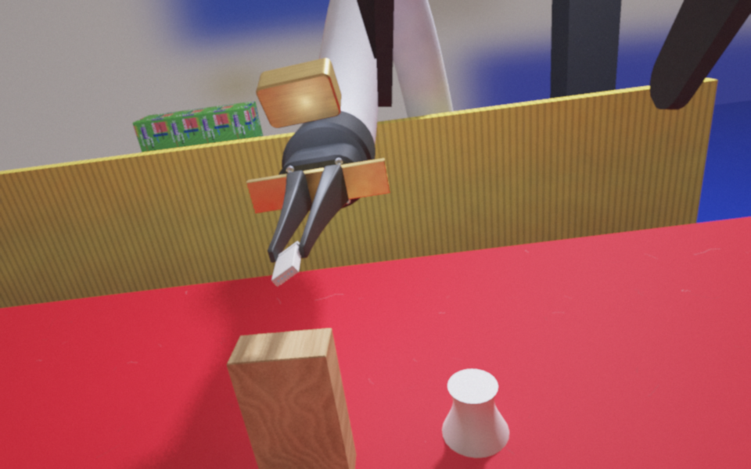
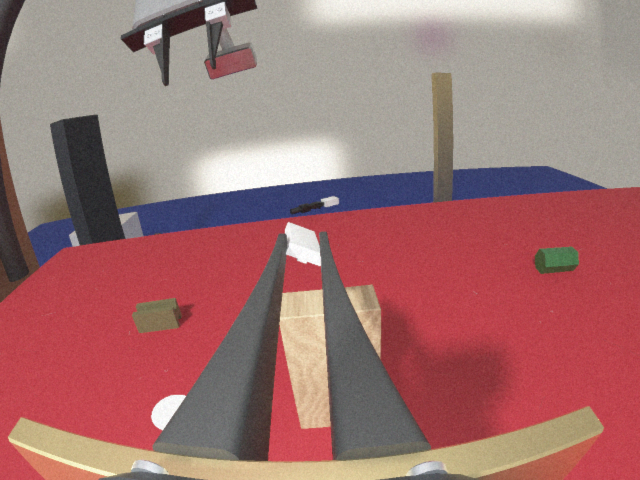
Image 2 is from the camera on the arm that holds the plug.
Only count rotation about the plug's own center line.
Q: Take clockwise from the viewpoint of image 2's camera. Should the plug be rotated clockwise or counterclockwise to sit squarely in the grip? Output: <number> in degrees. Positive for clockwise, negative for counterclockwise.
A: -26.2
